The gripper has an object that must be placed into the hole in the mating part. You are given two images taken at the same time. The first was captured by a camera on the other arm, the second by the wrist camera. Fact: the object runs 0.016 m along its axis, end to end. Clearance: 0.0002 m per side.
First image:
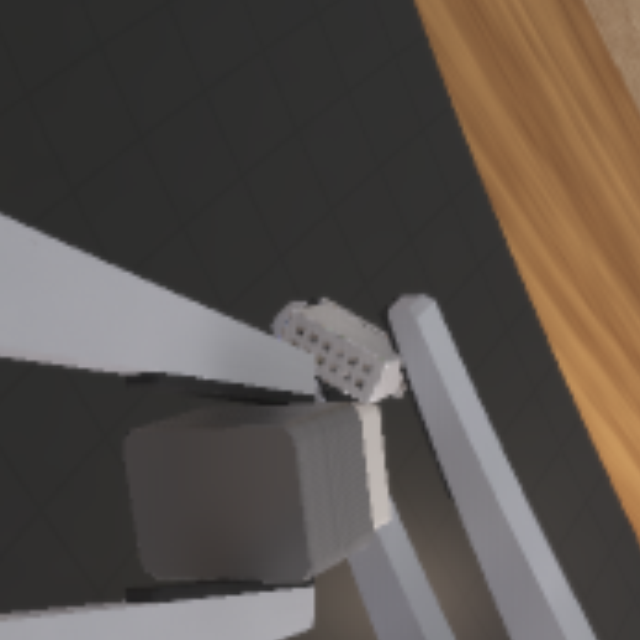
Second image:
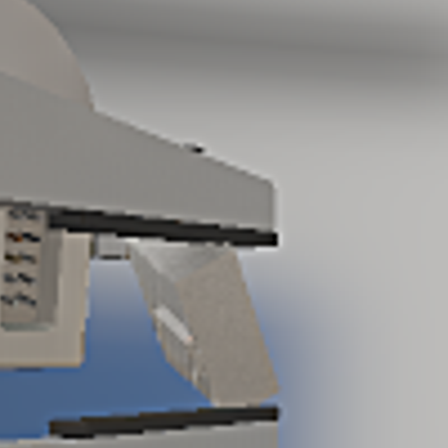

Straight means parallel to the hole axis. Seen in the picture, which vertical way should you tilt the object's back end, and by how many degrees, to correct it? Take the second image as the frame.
Up, 13°
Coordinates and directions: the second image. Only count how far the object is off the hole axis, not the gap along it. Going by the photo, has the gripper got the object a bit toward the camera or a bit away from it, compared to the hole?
A bit away from the camera, 13.9 mm.
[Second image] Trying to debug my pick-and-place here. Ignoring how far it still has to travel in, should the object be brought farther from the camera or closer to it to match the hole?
Closer
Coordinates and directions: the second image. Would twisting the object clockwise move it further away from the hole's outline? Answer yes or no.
No
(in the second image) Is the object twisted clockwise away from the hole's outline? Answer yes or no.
No
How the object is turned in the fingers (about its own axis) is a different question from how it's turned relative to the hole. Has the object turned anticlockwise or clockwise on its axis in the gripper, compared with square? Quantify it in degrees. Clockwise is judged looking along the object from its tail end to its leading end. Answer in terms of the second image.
anticlockwise, 31 degrees
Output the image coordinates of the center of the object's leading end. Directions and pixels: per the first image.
(329, 357)
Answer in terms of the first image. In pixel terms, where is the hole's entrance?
(308, 464)
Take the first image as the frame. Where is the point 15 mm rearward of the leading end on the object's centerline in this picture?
(360, 348)
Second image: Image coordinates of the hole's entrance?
(33, 251)
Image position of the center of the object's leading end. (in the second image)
(169, 285)
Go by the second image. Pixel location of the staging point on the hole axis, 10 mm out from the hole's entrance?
(65, 263)
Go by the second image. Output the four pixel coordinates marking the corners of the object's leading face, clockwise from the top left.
(121, 235), (174, 205), (215, 331), (166, 361)
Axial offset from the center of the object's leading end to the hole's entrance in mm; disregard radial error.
11.8 mm
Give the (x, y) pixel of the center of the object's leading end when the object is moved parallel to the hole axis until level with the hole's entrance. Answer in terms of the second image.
(127, 271)
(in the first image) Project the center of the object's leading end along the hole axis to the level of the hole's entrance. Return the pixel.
(287, 368)
